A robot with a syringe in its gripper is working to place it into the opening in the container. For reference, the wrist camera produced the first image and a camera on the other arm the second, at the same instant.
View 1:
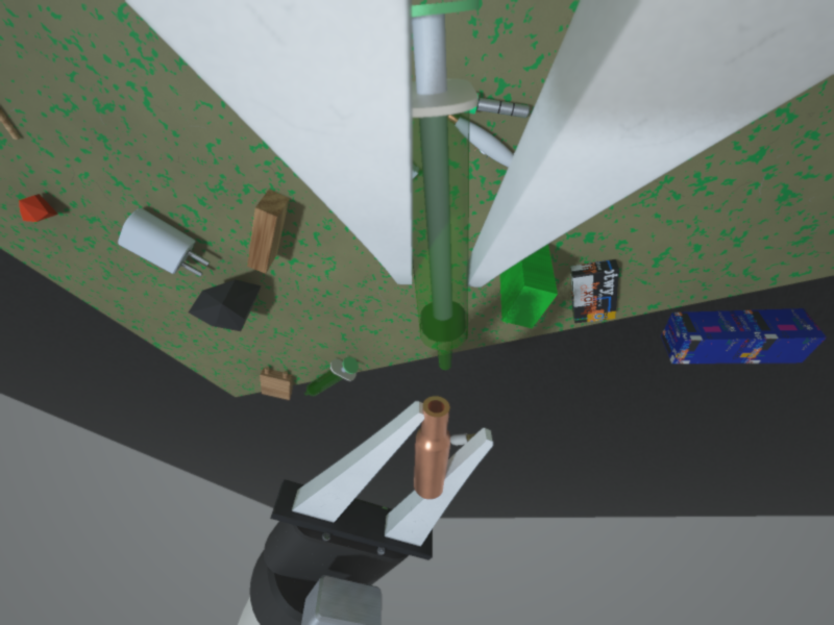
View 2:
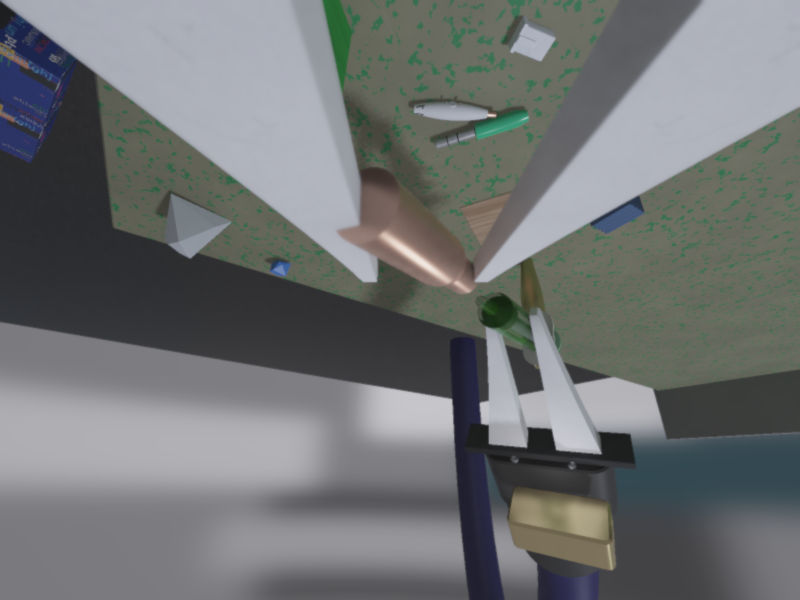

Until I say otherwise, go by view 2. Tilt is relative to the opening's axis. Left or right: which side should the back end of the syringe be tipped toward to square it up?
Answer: Left

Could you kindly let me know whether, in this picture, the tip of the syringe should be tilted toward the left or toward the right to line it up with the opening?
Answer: The tip should be tilted toward the right.

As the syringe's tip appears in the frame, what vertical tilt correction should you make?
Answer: Tip tilted down

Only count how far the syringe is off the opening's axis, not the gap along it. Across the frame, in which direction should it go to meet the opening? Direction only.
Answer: right

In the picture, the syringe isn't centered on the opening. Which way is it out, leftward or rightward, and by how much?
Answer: Leftward, 1.9 mm

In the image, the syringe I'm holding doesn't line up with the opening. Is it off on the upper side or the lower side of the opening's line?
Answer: lower

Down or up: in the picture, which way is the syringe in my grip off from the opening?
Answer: down
